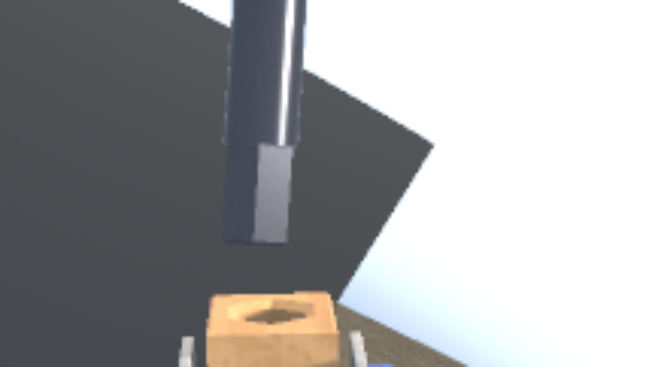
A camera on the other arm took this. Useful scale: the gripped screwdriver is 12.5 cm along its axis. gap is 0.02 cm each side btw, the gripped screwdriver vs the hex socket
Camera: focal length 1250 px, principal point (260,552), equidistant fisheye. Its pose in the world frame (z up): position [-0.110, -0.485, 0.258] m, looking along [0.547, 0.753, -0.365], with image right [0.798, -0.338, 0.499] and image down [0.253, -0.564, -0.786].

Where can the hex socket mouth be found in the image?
(271,310)

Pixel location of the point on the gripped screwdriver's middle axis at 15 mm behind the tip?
(263,96)

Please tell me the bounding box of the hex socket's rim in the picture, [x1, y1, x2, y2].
[236, 300, 306, 320]

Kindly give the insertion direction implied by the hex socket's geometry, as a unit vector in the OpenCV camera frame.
[0.03, 0.89, 0.45]

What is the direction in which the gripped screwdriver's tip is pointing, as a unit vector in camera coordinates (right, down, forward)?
[-0.06, 0.96, 0.28]

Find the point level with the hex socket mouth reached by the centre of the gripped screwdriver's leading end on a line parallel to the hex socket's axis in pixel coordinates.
(255,300)

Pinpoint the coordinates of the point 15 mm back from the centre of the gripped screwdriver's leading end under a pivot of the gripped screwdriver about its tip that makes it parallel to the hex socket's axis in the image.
(249,96)

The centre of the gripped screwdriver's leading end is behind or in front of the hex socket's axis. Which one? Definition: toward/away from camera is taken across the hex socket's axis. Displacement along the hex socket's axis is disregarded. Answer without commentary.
Behind

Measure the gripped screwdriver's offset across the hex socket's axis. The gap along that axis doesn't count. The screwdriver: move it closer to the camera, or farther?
Closer

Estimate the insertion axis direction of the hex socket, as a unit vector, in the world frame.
[0.49, -0.17, -0.85]

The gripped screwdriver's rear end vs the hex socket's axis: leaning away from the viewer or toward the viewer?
Away

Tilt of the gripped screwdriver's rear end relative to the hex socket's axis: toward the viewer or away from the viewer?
Away

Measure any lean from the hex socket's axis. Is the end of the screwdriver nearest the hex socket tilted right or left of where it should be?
left

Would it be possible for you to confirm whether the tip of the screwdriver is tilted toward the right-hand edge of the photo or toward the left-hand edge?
It is tilted toward the left-hand edge.

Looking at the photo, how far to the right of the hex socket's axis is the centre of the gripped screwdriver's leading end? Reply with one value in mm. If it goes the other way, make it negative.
-1.5

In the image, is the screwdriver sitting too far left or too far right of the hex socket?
Left

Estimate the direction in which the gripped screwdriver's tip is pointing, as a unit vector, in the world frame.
[0.34, -0.31, -0.89]

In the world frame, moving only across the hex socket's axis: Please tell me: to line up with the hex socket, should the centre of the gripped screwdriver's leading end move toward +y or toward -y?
-y

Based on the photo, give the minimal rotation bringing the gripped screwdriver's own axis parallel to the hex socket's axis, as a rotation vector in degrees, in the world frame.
[6, -8, 5]
